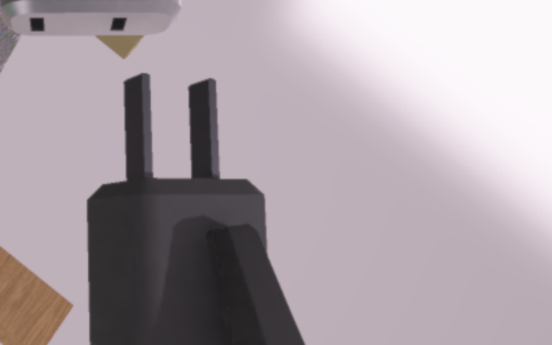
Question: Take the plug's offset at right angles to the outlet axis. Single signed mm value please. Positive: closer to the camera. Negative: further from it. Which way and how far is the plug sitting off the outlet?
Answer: -9.3

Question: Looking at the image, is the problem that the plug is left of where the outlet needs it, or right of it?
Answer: It's right of it.
